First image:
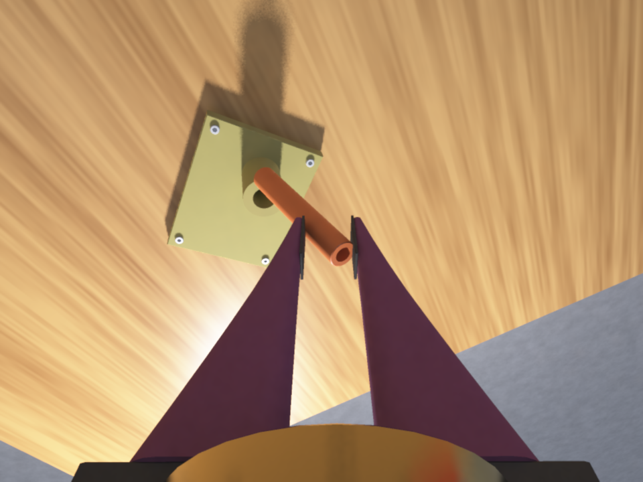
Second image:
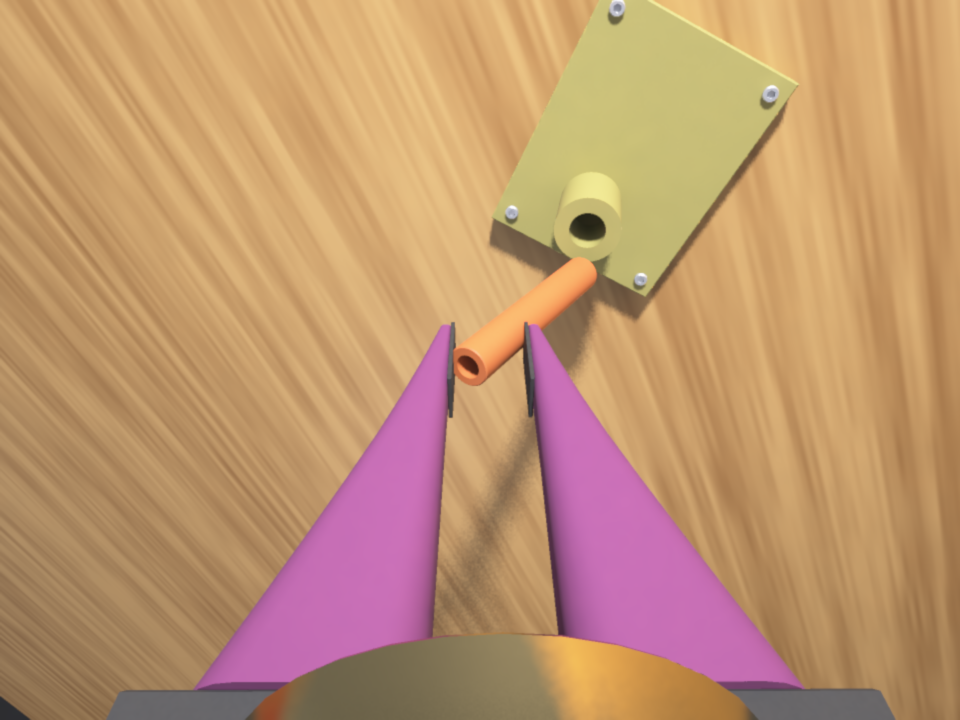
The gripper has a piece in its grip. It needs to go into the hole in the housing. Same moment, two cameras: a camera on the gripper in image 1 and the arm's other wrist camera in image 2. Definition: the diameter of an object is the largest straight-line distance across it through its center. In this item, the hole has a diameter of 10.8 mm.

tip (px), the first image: (264, 177)
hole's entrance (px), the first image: (264, 198)
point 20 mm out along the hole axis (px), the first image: (267, 220)
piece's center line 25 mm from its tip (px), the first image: (290, 203)
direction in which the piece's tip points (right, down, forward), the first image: [-0.52, -0.52, 0.68]
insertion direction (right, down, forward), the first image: [-0.18, -0.57, 0.80]
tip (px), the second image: (580, 273)
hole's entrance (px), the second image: (587, 230)
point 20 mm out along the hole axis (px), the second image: (584, 257)
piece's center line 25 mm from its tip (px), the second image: (543, 304)
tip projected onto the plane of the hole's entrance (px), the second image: (581, 269)
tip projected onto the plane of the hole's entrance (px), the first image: (263, 174)
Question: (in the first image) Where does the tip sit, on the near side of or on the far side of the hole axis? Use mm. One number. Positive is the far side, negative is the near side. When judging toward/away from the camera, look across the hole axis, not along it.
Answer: -12
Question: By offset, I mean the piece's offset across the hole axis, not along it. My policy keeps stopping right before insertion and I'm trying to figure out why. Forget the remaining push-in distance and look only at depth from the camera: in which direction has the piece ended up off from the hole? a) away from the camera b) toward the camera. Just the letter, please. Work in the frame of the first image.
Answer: b
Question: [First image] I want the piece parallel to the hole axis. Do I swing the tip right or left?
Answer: right
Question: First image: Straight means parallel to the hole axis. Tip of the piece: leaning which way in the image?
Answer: Left
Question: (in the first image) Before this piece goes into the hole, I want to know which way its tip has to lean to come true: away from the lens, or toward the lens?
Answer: Away from the lens
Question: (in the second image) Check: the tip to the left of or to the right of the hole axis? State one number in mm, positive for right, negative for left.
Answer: -1
